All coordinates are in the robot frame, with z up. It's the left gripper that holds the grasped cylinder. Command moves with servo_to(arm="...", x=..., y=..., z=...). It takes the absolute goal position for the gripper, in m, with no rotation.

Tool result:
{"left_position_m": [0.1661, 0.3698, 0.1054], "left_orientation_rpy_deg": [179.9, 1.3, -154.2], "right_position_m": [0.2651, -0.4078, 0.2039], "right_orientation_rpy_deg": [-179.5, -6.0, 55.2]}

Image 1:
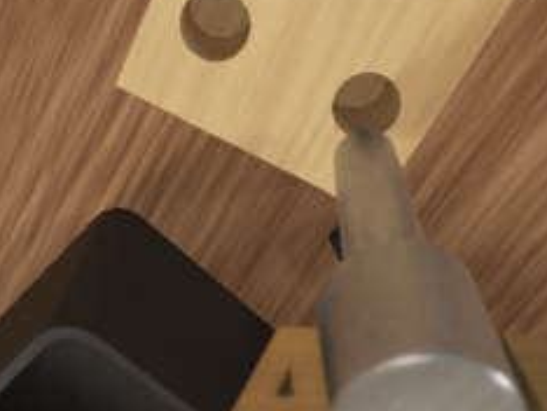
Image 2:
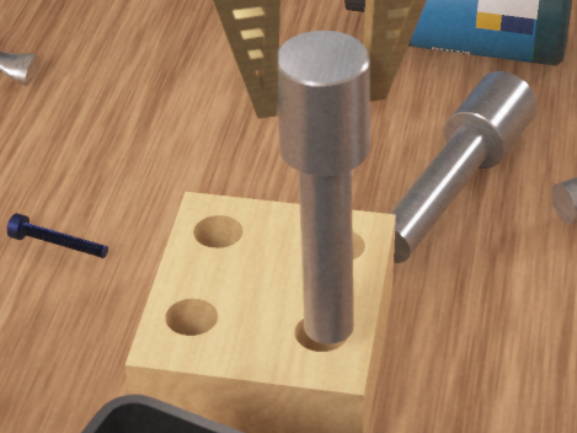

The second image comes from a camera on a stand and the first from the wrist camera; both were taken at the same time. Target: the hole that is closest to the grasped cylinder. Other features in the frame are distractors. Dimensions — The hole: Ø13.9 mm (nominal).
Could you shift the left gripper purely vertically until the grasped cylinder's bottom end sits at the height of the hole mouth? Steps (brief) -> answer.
Now at [0.1661, 0.3698, 0.1054]
Move by [0.0000, 0.0000, -0.0098]
x: 0.1661 + 0.0000 = 0.1661
y: 0.3698 + 0.0000 = 0.3698
z: 0.1054 - 0.0098 = 0.0956
=> servo_to(arm="left", x=0.1661, y=0.3698, z=0.0956)
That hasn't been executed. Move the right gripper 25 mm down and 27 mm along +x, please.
servo_to(arm="right", x=0.2921, y=-0.4078, z=0.1789)
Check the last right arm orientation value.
[-179.5, -6.0, 55.2]
